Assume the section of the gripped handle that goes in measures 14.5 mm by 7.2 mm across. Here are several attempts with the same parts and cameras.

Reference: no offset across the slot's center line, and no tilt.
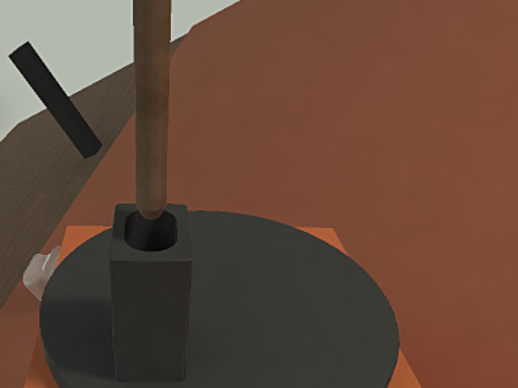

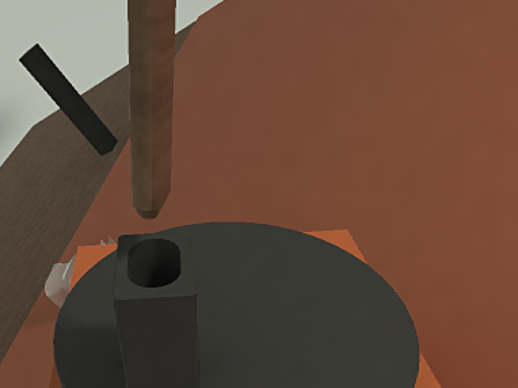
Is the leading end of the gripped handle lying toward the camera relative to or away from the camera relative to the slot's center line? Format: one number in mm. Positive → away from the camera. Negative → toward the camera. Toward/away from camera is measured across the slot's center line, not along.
5.8
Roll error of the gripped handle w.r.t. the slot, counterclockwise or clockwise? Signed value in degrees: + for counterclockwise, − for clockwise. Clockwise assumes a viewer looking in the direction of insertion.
-17
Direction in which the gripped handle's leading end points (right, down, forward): [-0.02, 0.82, 0.57]

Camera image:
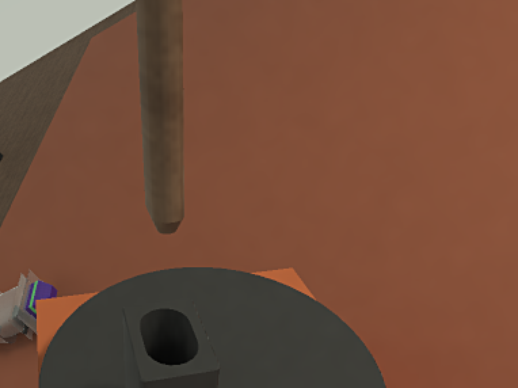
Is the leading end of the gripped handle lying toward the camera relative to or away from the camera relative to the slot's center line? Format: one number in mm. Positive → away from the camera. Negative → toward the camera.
6.3
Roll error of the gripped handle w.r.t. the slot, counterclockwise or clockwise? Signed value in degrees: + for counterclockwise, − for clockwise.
0
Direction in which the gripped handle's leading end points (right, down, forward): [0.03, 0.88, 0.47]

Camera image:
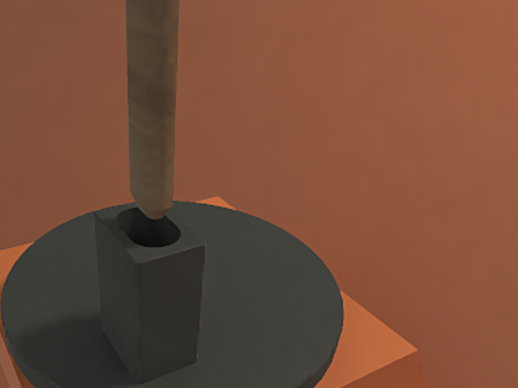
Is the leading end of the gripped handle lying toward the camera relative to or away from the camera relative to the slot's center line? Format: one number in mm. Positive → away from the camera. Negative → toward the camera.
-1.8
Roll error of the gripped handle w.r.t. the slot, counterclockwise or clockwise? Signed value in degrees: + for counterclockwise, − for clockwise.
-1
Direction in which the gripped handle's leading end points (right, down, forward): [-0.02, 0.82, 0.57]

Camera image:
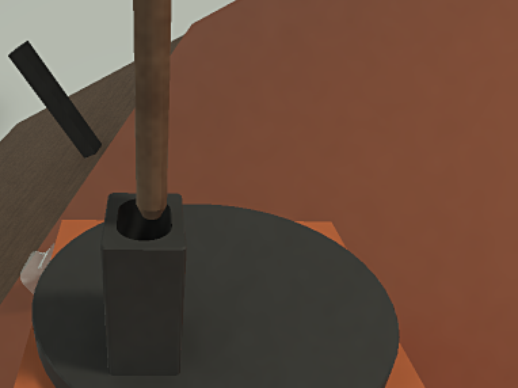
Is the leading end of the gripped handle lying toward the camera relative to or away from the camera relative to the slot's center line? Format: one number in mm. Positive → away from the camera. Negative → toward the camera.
1.2
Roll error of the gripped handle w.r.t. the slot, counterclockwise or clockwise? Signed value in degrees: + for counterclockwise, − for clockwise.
0
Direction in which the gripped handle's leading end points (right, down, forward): [-0.02, 0.82, 0.57]

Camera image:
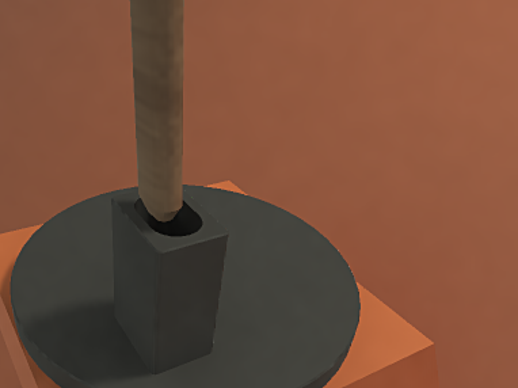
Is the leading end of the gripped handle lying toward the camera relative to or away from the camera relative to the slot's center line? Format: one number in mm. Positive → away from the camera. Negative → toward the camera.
-1.1
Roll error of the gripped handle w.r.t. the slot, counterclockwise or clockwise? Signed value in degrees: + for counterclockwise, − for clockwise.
-1
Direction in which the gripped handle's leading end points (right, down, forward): [0.01, 0.83, 0.56]

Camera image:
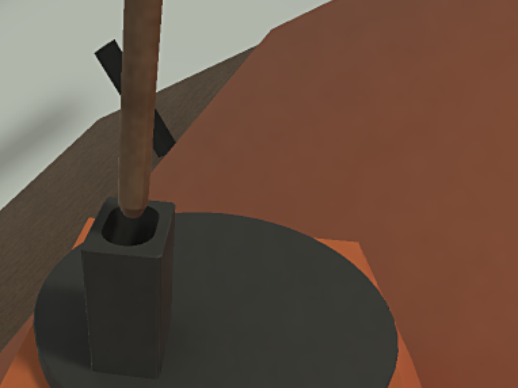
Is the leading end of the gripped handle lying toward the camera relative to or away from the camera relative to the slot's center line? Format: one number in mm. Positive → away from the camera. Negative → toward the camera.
-1.3
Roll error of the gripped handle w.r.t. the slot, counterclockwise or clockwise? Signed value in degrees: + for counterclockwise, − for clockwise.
9
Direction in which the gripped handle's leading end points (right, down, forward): [-0.08, 0.81, 0.57]

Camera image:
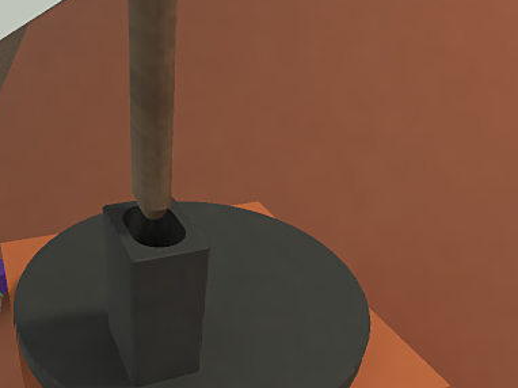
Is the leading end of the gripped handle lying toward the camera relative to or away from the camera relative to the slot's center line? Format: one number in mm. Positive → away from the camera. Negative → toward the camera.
2.3
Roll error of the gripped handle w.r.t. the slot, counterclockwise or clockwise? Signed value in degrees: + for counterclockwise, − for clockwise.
0
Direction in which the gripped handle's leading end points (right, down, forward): [-0.02, 0.82, 0.57]
